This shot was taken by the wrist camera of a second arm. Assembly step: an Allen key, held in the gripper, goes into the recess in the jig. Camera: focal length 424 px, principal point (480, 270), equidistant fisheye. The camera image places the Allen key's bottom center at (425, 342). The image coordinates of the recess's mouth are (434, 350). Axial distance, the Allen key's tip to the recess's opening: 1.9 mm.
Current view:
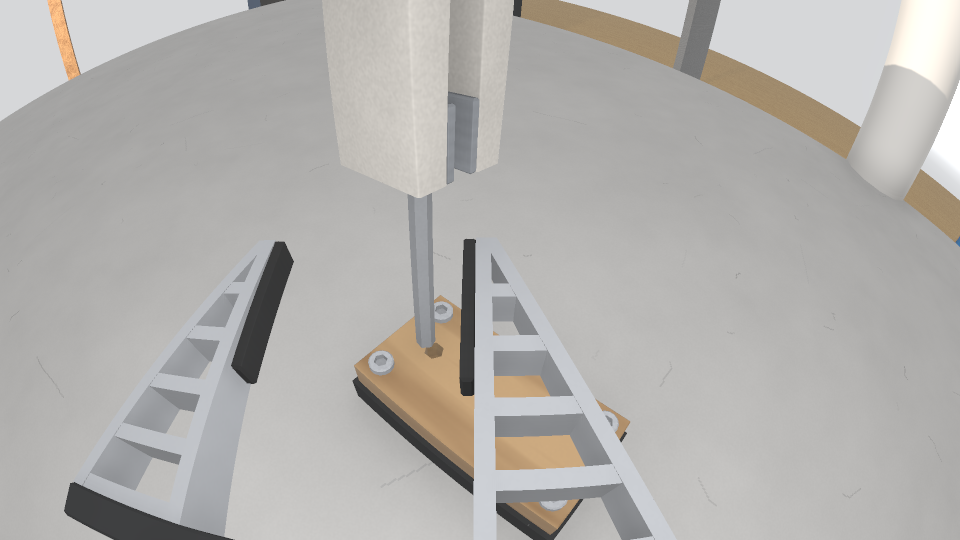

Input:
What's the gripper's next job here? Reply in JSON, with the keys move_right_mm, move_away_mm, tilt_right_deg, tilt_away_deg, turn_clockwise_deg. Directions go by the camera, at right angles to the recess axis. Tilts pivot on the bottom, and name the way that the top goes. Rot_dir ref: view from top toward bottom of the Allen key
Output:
{"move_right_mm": 2.1, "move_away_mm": -1.6, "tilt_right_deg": -1, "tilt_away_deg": -9, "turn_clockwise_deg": -10}
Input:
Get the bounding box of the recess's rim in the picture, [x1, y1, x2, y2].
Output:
[424, 342, 443, 358]
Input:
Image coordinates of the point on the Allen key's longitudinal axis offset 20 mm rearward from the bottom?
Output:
(423, 285)
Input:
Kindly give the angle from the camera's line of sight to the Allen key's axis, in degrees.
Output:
43.6
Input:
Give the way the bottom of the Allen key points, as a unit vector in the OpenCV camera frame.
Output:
[-0.05, 0.80, 0.60]
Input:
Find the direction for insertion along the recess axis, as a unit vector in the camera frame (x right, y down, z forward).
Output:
[-0.05, 0.70, 0.71]
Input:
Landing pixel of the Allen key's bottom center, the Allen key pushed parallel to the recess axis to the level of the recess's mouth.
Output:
(426, 346)
